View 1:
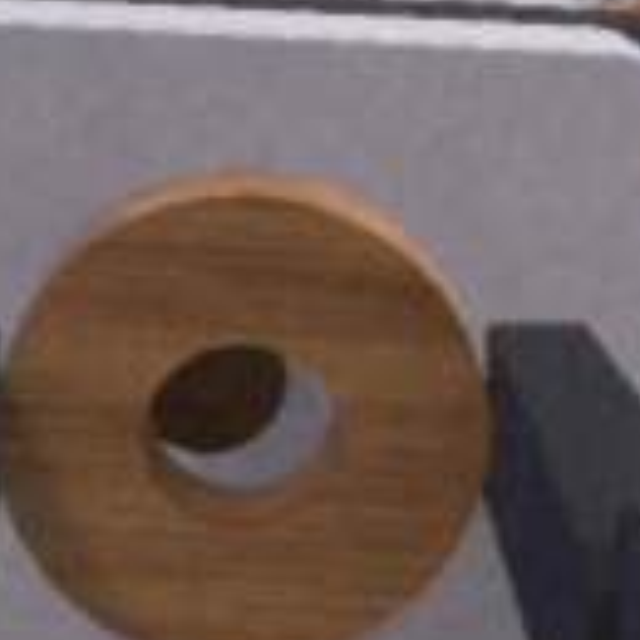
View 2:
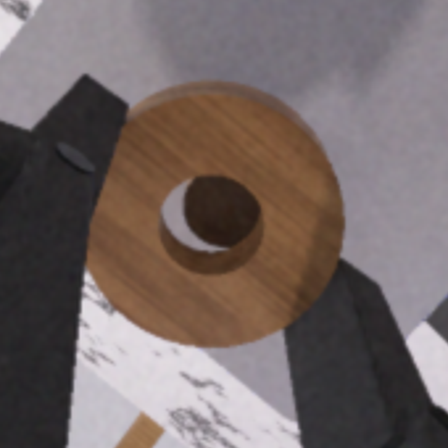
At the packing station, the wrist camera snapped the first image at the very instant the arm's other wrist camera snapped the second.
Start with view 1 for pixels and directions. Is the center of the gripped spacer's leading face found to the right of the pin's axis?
yes

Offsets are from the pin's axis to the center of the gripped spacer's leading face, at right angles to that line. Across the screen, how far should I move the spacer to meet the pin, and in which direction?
2 mm to the left

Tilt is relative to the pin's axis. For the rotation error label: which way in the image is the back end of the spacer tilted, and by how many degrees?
Left, 4°
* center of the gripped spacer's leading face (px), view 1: (241, 397)
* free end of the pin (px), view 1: (209, 382)
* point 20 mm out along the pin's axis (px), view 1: (227, 475)
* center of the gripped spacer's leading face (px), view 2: (211, 204)
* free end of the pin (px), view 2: (224, 206)
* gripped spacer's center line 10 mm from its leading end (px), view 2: (211, 224)
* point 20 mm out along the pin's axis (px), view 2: (221, 235)
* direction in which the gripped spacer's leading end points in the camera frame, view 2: [0.00, -0.30, 0.95]
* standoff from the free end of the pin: 4 mm
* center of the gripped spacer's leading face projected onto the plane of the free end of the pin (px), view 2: (212, 198)
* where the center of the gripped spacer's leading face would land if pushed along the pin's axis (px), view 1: (237, 379)

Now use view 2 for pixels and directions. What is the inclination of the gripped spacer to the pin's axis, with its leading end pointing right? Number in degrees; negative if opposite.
-2
